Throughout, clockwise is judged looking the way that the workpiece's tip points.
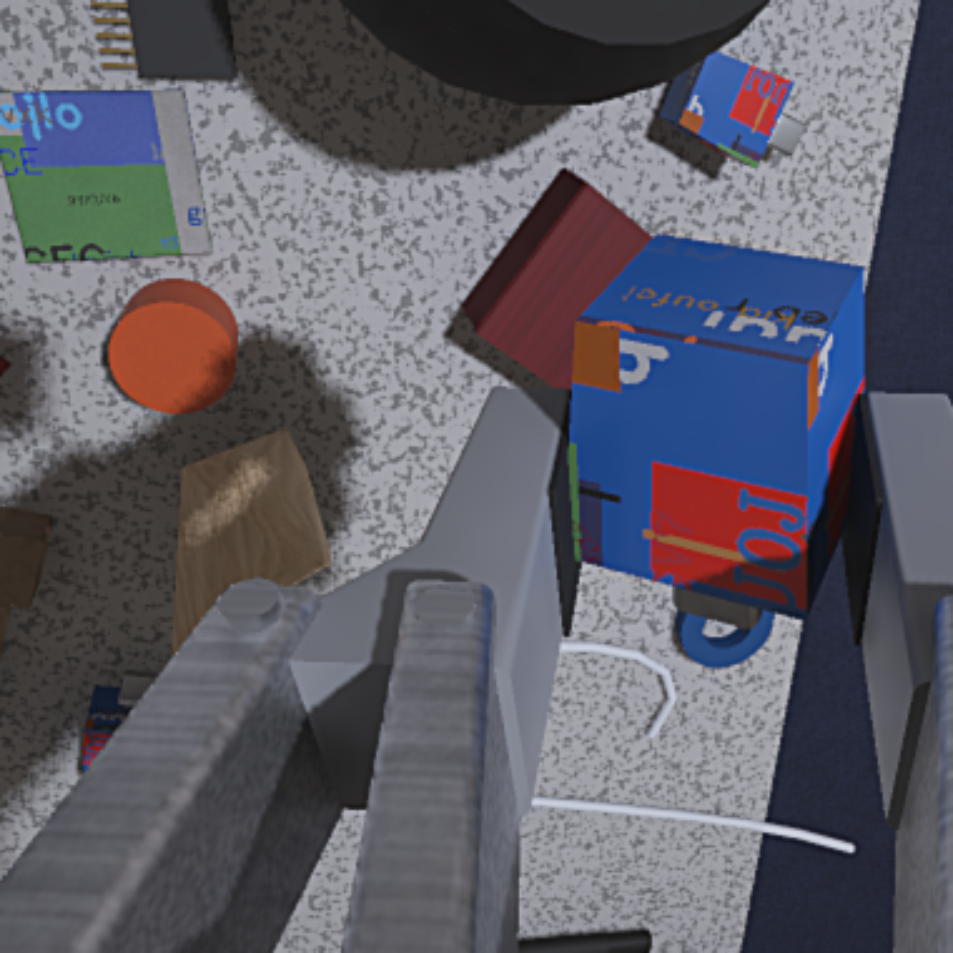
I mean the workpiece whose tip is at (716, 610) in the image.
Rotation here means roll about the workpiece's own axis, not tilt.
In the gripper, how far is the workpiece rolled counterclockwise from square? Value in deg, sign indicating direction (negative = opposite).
-19
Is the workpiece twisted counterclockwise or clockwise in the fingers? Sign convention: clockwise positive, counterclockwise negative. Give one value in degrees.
19
